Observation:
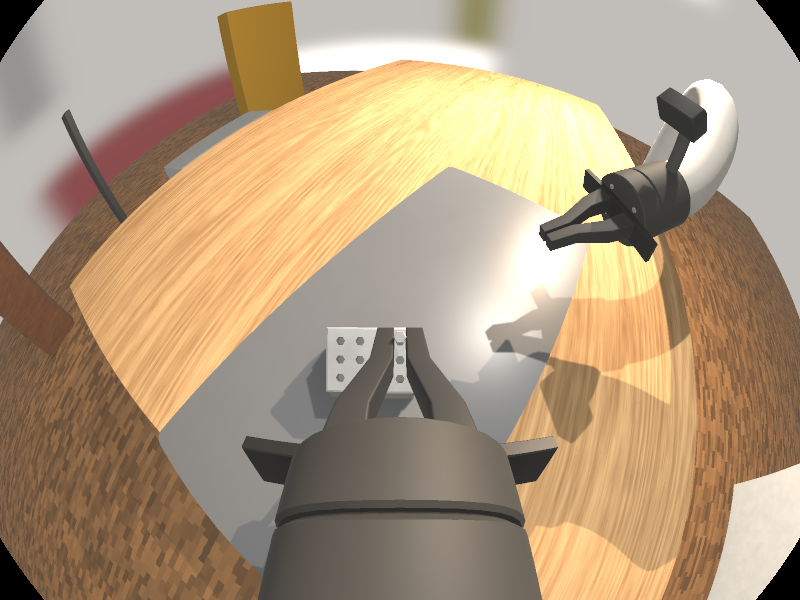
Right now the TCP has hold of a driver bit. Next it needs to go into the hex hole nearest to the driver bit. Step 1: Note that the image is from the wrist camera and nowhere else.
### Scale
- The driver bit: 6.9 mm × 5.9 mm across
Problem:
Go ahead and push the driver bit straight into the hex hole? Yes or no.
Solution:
Yes. It's lined up and straight, so push it straight in.
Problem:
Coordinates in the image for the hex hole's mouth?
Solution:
[400, 341]
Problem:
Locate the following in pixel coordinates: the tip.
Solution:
[399, 341]
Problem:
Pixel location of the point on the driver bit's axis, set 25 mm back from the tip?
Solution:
[399, 340]
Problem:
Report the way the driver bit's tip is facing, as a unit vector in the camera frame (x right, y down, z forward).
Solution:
[0.00, 0.17, 0.99]
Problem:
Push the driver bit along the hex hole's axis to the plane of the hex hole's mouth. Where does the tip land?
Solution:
[399, 341]
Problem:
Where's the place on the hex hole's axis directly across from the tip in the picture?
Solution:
[400, 341]
